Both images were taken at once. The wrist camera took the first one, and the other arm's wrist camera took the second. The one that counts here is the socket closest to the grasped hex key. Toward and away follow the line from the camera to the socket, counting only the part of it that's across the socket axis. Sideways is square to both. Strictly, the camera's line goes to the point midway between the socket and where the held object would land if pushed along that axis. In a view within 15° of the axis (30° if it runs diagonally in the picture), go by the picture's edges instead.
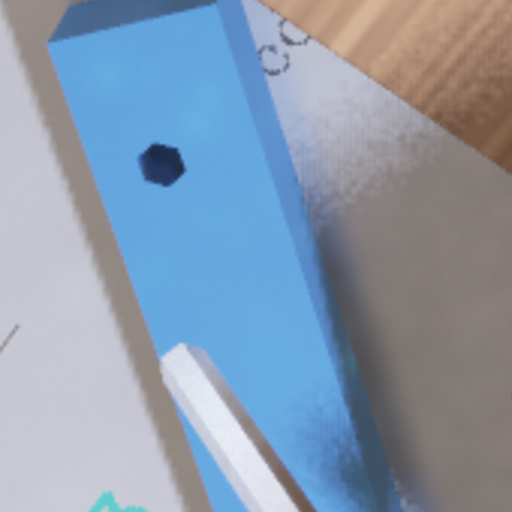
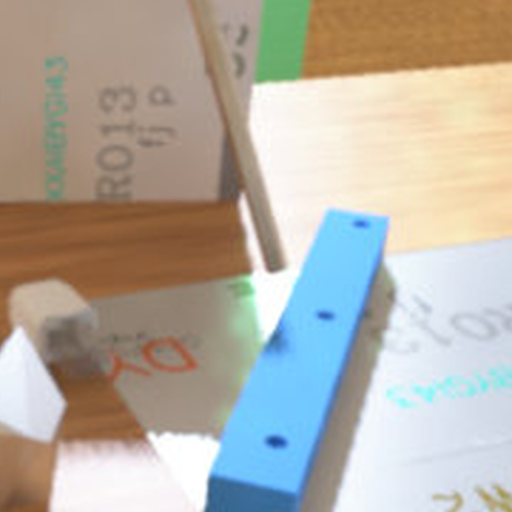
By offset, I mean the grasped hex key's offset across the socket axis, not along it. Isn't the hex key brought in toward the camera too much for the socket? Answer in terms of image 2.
No

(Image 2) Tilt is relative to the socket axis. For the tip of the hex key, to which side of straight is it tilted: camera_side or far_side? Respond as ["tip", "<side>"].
["tip", "camera_side"]

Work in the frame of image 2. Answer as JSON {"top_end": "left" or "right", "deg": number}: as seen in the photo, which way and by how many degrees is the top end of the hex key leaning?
{"top_end": "left", "deg": 23}

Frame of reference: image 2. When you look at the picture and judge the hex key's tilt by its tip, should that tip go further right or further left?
The tip should go further left.

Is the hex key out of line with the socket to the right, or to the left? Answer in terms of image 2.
left

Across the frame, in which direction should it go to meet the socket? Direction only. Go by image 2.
right

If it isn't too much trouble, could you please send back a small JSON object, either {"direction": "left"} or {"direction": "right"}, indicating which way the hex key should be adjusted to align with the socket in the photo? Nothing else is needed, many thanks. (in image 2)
{"direction": "right"}
